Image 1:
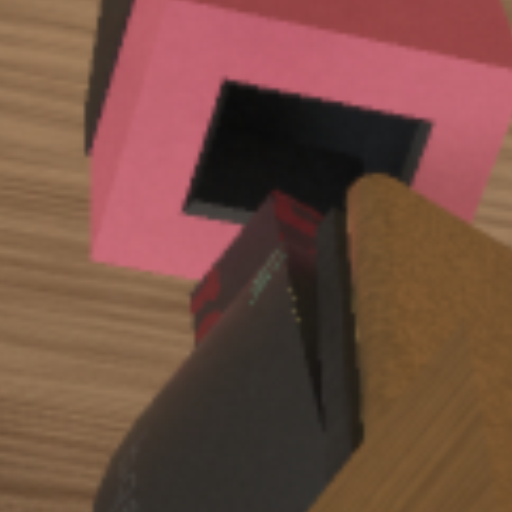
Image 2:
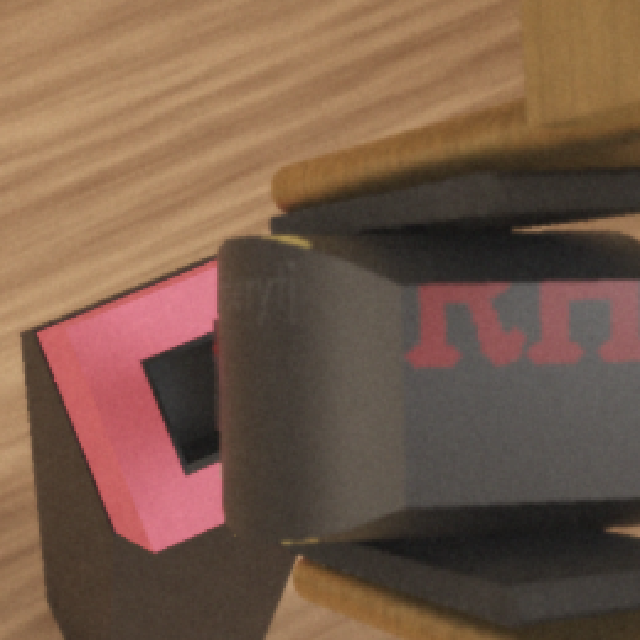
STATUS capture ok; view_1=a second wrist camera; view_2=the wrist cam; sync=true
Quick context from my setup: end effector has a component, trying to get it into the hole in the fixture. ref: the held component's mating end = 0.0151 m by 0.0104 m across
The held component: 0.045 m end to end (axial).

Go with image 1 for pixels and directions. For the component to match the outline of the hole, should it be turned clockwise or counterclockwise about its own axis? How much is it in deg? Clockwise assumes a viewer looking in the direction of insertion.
Counterclockwise, 20 degrees
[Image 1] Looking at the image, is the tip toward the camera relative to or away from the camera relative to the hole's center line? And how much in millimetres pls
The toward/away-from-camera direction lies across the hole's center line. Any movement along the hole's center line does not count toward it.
Away, 1 mm
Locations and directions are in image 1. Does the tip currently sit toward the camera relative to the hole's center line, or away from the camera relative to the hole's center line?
Away
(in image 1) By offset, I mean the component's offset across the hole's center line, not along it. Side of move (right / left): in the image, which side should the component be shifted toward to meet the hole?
Right
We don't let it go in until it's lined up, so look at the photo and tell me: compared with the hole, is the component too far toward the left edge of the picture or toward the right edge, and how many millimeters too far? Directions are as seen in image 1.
Toward the left edge, 1 mm
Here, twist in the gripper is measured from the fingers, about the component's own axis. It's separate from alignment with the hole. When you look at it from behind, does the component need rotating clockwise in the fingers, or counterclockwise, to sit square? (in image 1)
counterclockwise
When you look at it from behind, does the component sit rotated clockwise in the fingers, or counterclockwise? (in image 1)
clockwise
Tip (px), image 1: x=303, y=254
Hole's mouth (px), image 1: x=307, y=167
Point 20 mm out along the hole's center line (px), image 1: x=333, y=321
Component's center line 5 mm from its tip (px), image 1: x=312, y=293
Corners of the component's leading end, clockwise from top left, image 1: x=275, y=188, x=387, y=251, x=330, y=318, x=218, y=258
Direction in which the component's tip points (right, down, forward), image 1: [-0.13, -0.39, 0.91]
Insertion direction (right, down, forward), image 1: [-0.09, -0.40, 0.91]
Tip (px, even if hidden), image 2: x=275, y=370
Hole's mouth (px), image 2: x=238, y=387
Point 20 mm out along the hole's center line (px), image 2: x=315, y=390
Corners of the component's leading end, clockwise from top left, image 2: x=220, y=333, x=327, y=331, x=329, y=406, x=222, y=410
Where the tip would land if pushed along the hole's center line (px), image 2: x=239, y=370
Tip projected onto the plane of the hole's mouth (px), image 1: x=291, y=181
